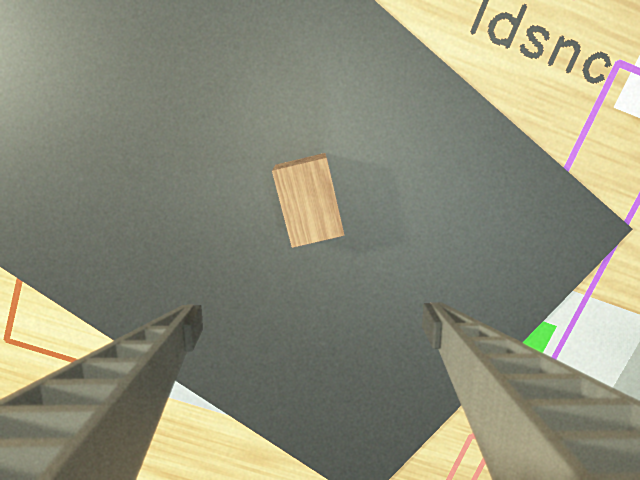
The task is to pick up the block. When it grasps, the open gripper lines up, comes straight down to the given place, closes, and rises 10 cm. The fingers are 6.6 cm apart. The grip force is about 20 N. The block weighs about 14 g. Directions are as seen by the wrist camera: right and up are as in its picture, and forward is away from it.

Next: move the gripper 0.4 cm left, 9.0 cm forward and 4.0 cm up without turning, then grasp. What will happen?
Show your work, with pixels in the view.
Open fingertips: [238, 203] and [375, 202]
Their height above the table: 2.0 cm
Way in: clear.
The fingers overlap it by 0.4 cm from their tips.
Width at the pads: 2.7 cm
Once gripped, the pads press on it about 10° from head-on.
Weight: about 14 g
Center of mass: [308, 199], 0.1 cm horizontally from the middle of where it's gripped
The pads can hold that.
Answer: It's held firmly, and lifts cleanly.

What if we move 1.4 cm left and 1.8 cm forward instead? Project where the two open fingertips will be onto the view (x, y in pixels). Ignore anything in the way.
[173, 308] and [369, 306]

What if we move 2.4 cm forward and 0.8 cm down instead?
[218, 328] and [408, 326]

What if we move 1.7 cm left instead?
[146, 317] and [366, 314]

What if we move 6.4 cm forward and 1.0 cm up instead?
[237, 271] and [391, 270]

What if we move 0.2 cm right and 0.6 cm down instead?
[208, 338] and [428, 336]

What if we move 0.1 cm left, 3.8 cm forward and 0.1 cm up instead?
[224, 299] and [399, 297]

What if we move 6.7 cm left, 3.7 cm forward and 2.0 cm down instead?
[45, 355] and [223, 353]
